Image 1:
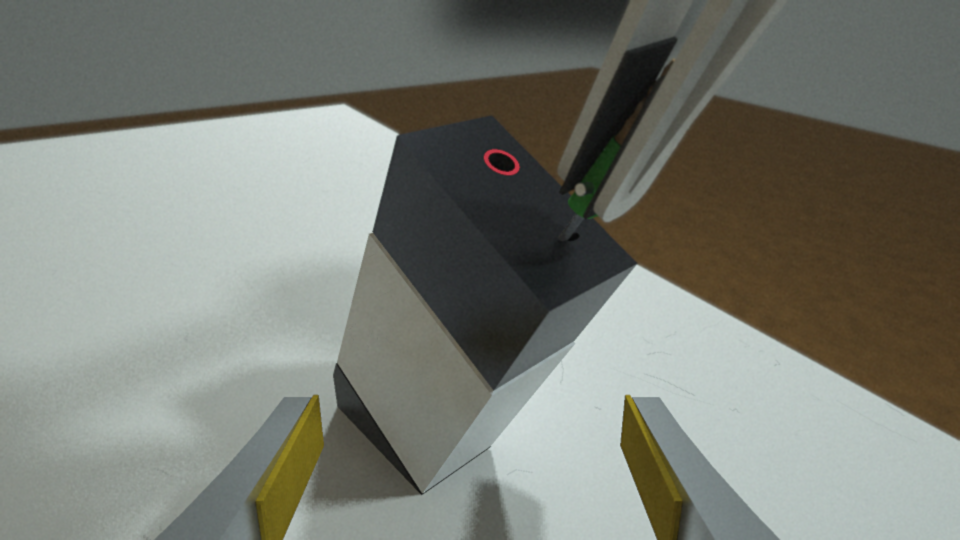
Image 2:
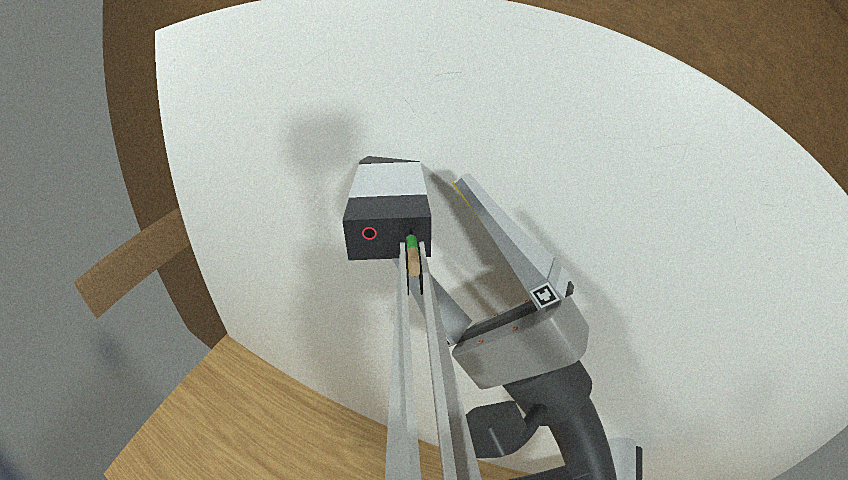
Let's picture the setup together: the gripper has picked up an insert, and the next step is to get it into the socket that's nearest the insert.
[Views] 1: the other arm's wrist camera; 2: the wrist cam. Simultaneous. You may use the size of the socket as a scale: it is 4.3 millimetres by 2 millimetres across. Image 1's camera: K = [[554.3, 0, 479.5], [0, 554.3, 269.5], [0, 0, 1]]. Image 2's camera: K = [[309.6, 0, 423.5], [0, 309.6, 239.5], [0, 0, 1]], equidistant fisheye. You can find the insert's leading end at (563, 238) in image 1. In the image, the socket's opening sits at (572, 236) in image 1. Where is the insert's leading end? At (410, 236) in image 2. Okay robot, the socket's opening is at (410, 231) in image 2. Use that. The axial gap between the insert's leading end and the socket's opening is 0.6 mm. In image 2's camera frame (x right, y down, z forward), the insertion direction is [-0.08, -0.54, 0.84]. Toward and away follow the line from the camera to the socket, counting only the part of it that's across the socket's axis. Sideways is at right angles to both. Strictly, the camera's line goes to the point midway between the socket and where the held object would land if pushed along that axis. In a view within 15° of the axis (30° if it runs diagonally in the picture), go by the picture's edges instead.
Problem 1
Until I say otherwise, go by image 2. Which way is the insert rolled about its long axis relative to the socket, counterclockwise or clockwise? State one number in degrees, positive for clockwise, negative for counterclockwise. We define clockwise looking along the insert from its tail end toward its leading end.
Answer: 0
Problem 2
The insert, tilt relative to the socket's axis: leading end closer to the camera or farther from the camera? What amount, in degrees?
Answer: 9° farther
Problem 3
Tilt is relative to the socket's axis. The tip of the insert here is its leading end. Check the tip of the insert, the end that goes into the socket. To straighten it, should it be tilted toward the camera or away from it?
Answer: Toward the camera
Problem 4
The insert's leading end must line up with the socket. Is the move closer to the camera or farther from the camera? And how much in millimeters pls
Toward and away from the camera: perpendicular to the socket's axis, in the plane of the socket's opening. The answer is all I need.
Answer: 3 mm closer
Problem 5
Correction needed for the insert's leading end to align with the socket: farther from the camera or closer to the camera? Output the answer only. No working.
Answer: Closer
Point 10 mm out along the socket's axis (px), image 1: (594, 203)
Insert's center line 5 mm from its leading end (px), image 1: (576, 220)
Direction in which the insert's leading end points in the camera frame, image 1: [-0.42, 0.66, 0.62]
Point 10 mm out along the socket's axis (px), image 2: (411, 240)
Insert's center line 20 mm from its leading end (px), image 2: (412, 251)
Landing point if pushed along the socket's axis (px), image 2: (410, 236)
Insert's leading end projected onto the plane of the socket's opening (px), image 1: (562, 239)
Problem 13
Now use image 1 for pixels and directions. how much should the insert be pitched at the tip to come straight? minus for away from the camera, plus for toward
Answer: -8°
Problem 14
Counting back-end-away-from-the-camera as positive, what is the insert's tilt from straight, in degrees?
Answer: 8 degrees
